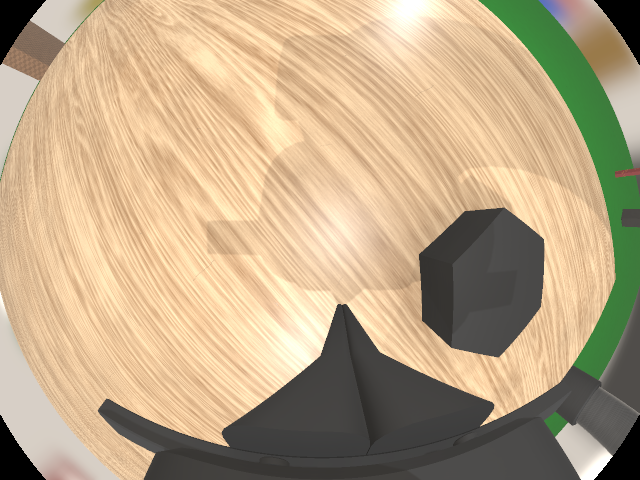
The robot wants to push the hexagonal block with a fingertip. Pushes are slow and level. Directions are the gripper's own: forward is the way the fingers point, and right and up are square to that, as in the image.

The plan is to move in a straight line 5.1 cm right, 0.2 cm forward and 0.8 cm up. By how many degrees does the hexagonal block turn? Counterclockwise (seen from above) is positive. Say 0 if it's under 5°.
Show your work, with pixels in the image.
The push goes from (341, 309) to (445, 289).
In the image, it goes mostly right.
The center of mass is at (486, 282). Projected to the push's height, it's at (475, 279).
The push's line passes through the center of mass.
Pushing right, through the center of mass, slides it with almost no turn.
Answer: 0
